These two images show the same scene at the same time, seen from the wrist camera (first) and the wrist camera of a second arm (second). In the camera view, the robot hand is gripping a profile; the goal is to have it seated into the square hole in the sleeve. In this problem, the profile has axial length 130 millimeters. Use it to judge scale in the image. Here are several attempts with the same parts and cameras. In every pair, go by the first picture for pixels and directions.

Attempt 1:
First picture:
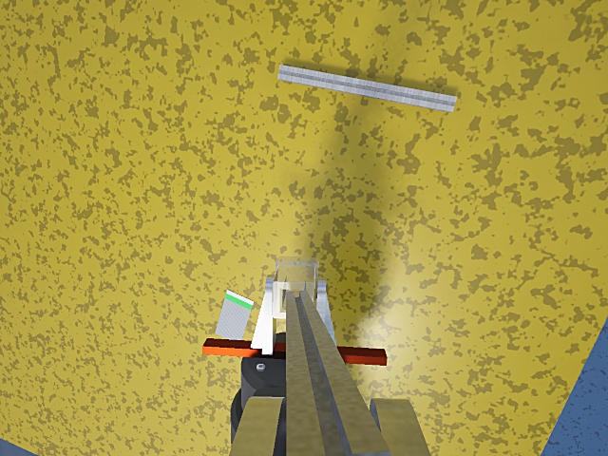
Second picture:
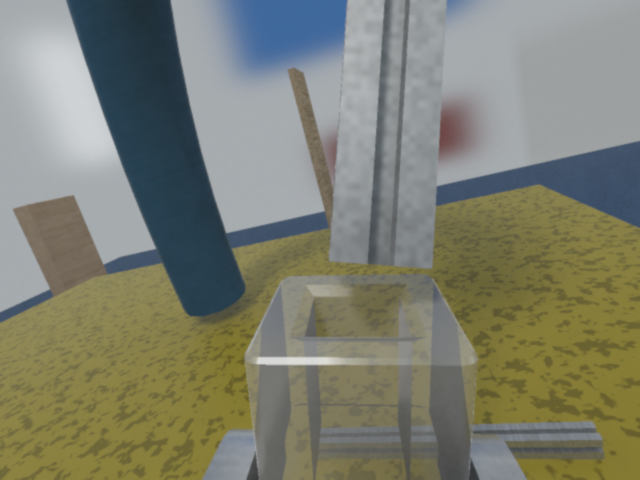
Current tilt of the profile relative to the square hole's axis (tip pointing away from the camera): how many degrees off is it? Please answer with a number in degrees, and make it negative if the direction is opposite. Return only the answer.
20
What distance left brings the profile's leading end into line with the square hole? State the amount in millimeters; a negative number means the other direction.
2
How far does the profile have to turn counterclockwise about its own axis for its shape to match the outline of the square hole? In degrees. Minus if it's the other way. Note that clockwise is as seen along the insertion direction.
-4
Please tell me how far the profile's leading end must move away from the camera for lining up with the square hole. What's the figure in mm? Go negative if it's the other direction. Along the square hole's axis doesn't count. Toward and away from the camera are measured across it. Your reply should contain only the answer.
2
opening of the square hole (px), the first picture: (292, 301)
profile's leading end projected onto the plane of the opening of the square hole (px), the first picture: (297, 297)
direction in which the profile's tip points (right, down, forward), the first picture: [-0.05, 0.06, 1.00]

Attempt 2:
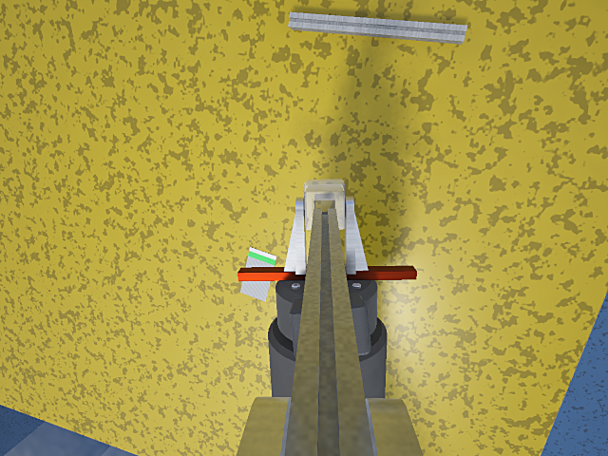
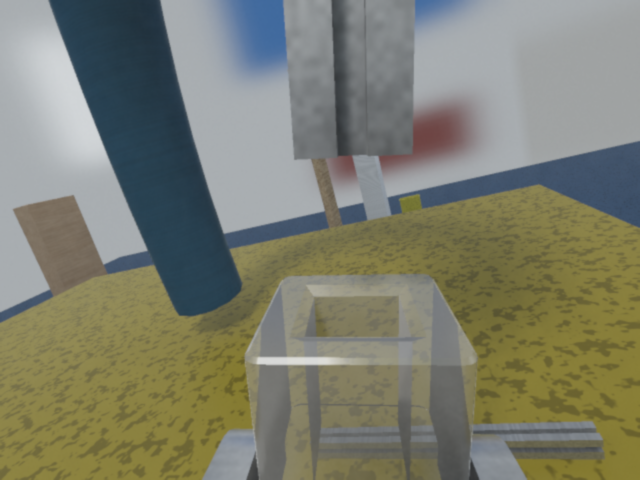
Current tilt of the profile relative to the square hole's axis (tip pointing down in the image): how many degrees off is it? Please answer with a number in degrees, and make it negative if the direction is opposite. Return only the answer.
0
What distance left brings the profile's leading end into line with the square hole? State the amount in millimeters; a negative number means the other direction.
0
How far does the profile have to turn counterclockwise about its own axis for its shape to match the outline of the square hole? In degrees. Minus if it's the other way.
0
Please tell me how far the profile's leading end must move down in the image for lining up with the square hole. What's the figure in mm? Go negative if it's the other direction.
0
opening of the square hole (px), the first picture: (324, 211)
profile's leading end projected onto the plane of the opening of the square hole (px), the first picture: (324, 211)
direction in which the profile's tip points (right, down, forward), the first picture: [0.05, -0.28, 0.96]
